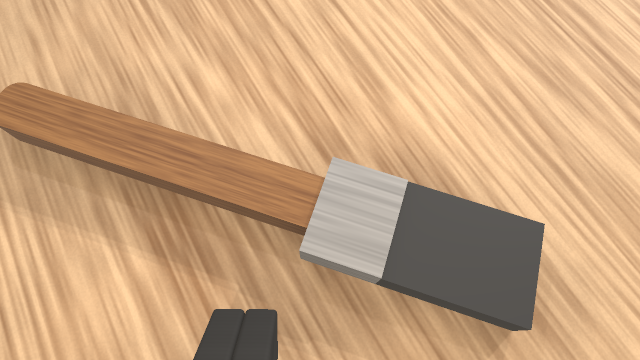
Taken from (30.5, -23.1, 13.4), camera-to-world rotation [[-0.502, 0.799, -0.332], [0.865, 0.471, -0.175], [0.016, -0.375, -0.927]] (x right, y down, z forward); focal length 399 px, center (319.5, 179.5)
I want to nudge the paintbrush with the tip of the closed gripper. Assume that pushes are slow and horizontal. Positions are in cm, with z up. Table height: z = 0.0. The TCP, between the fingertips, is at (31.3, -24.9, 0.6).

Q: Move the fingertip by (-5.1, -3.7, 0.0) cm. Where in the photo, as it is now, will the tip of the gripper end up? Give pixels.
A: (239, 146)

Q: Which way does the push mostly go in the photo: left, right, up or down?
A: up

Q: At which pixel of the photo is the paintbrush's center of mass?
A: (287, 198)

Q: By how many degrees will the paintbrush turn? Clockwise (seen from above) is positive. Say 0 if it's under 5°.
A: 16
